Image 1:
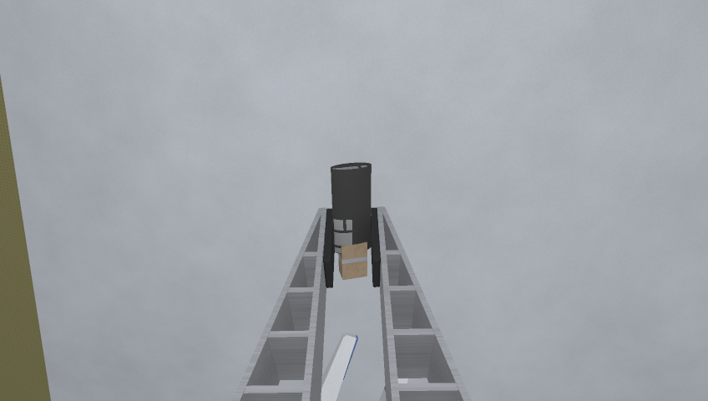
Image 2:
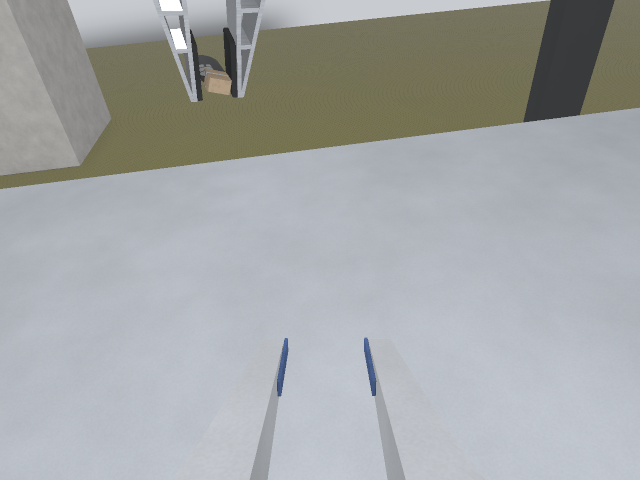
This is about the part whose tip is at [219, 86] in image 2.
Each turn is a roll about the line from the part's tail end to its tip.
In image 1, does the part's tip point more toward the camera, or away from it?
away
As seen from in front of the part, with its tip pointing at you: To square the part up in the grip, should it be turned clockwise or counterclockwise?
counterclockwise
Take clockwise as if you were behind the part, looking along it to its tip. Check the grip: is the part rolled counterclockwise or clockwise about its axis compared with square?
counterclockwise
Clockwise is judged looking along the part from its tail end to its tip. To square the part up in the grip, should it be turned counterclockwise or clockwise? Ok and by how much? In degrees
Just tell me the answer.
14 deg clockwise
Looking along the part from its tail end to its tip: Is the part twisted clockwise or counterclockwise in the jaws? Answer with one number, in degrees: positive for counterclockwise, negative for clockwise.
14
